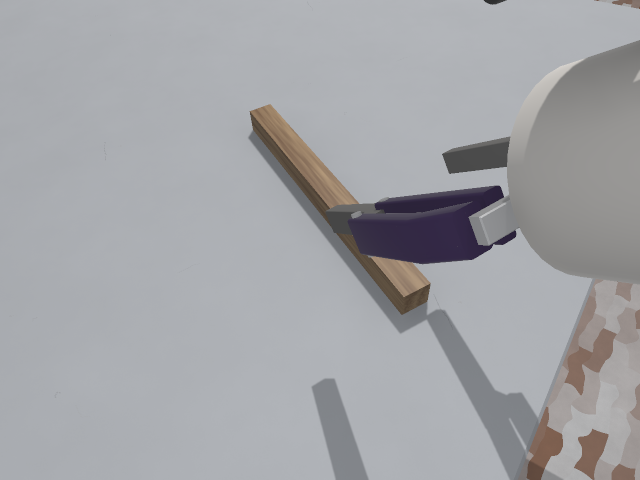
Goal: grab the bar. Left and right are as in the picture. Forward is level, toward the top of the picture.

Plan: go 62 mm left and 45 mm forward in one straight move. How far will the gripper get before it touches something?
All the way
